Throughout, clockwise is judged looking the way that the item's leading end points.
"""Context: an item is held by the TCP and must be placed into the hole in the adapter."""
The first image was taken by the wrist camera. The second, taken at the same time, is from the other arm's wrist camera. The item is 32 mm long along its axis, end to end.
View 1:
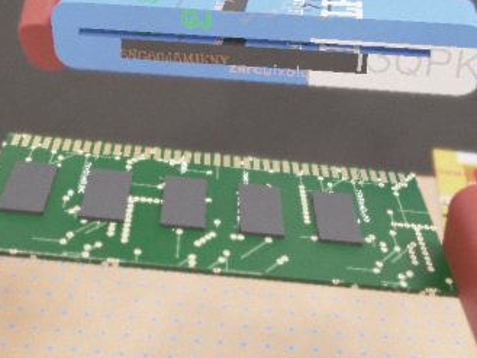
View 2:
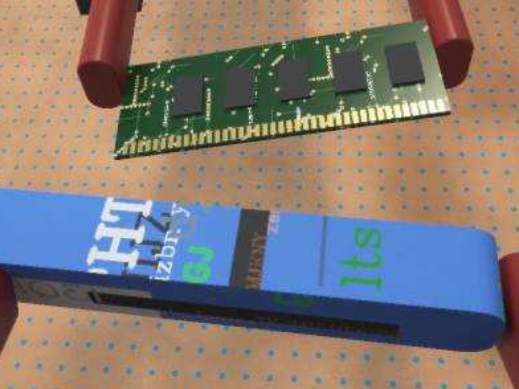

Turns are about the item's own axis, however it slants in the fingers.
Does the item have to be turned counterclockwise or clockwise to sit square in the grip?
Counterclockwise

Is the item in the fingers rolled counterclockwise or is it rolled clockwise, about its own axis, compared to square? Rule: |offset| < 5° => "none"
Clockwise
